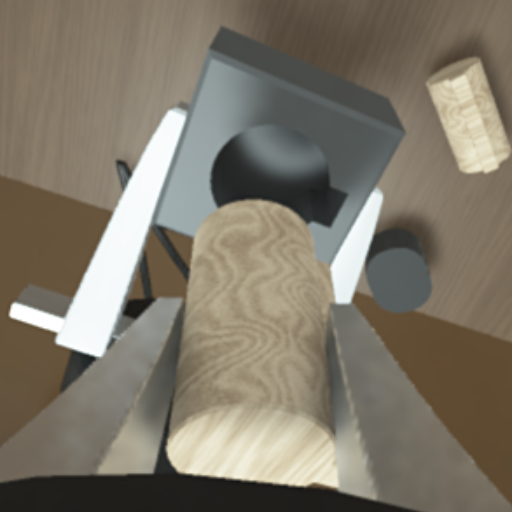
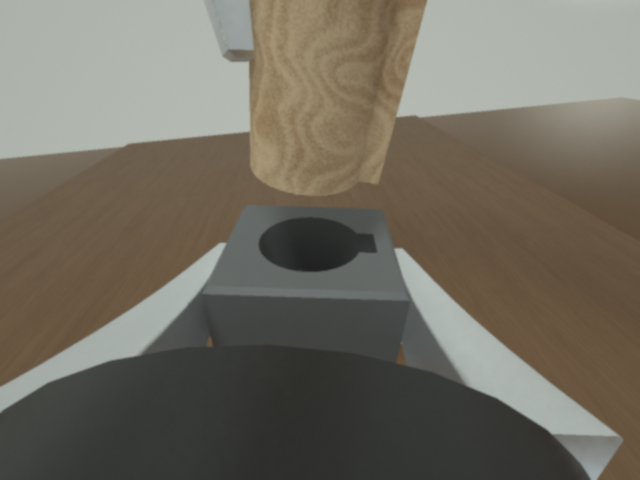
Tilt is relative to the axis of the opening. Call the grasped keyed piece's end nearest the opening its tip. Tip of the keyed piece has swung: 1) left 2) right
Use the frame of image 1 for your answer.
1
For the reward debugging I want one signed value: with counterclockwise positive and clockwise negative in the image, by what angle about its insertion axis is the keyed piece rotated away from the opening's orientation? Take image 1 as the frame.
-3°
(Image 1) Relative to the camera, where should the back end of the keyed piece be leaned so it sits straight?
Toward the camera
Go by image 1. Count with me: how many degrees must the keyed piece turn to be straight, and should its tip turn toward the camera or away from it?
9 degrees, away from the camera.
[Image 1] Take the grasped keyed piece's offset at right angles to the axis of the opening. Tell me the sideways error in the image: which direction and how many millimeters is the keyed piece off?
Left, 2.9 mm
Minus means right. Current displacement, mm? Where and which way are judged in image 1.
2.9 mm
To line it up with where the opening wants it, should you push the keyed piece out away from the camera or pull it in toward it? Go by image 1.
Pull in
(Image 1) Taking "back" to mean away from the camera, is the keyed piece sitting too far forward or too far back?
too far back
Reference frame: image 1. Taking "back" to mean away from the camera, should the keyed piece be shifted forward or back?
forward
